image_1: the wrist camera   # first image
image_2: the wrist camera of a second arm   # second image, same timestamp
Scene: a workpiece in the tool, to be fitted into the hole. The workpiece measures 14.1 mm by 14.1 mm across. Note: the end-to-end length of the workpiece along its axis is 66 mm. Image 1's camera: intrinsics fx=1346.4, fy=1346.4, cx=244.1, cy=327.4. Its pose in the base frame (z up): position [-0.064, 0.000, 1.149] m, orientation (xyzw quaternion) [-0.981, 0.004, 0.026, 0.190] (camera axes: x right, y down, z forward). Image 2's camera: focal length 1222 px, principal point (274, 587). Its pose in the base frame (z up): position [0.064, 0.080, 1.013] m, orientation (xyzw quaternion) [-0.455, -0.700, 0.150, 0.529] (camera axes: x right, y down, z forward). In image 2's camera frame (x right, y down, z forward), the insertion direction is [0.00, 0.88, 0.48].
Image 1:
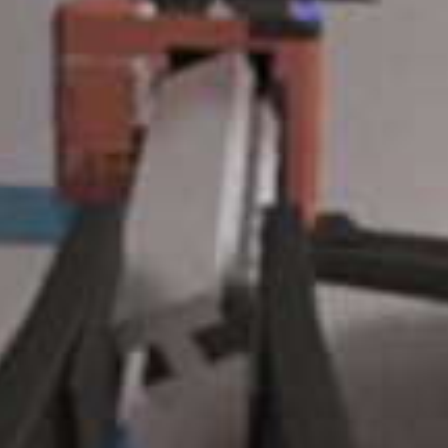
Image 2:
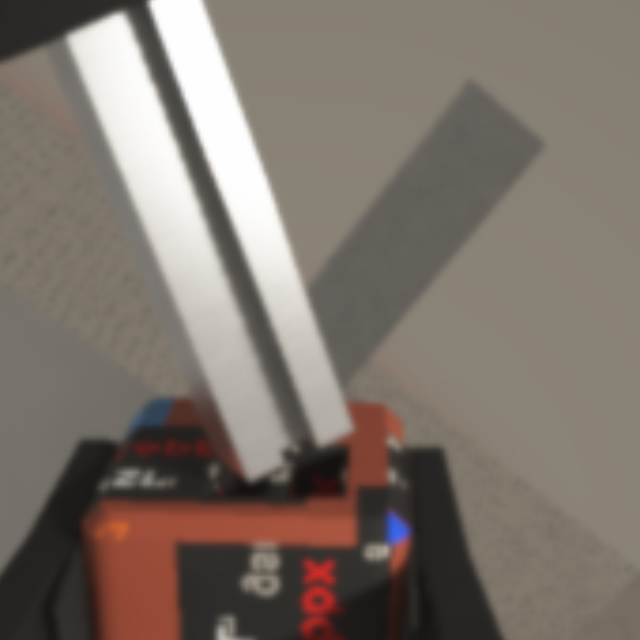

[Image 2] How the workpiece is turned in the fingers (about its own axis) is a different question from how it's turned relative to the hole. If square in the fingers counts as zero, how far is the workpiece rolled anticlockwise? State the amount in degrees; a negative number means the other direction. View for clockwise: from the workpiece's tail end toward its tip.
+24.7
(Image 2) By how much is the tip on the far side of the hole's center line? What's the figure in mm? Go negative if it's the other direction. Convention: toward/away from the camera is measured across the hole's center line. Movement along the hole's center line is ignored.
0
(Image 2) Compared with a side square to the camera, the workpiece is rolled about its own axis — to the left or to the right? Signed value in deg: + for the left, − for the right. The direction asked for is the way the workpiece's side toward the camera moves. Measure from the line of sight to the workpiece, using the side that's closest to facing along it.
-13.3
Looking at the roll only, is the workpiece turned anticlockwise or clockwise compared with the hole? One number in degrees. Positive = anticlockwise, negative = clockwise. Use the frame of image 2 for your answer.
+24.7
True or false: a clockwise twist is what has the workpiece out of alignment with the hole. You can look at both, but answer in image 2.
False
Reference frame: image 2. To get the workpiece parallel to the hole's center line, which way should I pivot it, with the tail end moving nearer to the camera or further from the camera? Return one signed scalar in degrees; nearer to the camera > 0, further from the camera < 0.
+1.6
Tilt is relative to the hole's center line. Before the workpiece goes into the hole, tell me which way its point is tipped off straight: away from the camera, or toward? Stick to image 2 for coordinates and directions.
Toward
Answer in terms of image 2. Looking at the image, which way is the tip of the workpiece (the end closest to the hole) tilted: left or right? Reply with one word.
right
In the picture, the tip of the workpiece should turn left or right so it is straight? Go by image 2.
left
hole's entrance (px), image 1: (219, 102)
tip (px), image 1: (218, 101)
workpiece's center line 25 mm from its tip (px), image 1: (207, 180)
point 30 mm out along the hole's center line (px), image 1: (206, 126)
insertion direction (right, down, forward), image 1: [0.04, -0.27, 0.96]
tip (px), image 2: (283, 444)
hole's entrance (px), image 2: (279, 468)
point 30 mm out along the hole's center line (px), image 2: (278, 223)
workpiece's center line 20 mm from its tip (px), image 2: (223, 293)
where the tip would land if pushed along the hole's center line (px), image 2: (283, 469)
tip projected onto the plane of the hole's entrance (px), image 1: (219, 99)
